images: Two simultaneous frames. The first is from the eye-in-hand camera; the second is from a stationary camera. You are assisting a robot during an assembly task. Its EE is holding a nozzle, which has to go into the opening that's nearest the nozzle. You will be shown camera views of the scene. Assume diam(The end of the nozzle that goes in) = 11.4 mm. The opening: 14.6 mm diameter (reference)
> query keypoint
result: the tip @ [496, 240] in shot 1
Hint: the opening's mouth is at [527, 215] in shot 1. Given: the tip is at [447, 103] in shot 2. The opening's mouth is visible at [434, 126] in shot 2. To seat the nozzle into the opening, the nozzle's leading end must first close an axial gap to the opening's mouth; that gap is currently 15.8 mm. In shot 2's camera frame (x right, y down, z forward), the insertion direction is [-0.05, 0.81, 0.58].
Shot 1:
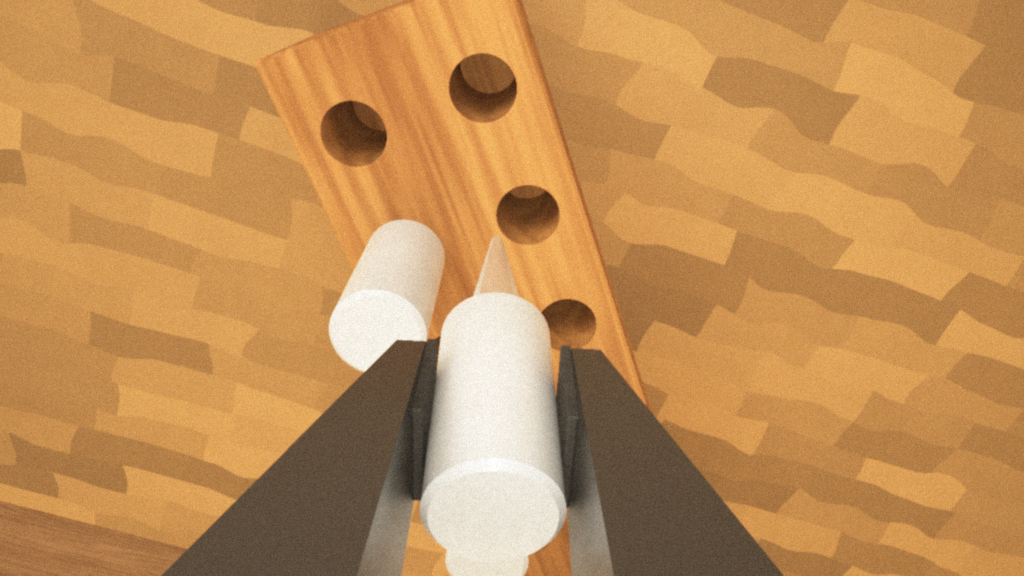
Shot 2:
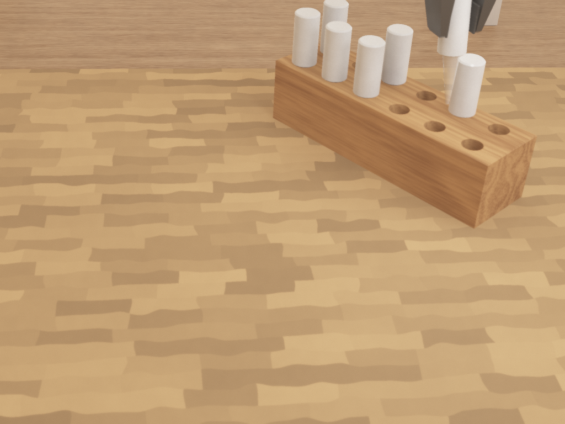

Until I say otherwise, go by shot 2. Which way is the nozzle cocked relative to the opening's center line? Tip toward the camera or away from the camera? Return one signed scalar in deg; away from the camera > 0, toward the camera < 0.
-4
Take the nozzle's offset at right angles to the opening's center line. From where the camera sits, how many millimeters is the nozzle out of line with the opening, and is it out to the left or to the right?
5 mm, to the right
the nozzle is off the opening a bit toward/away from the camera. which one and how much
away, 4 mm
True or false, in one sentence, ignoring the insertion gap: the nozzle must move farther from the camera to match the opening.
False, it must not move farther from the camera.
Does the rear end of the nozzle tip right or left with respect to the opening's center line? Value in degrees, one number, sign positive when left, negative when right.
5
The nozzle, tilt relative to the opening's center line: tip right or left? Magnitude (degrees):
right, 5°
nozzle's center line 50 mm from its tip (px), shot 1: [494, 392]
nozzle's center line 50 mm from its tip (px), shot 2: [453, 29]
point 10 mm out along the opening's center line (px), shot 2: [437, 113]
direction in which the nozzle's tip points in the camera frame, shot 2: [0.01, 0.86, 0.51]
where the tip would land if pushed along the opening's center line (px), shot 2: [443, 124]
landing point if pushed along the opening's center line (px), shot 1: [498, 215]
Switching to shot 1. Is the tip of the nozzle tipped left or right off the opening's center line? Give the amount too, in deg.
left, 1°
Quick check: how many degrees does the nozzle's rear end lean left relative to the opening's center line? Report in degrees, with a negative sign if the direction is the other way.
-1
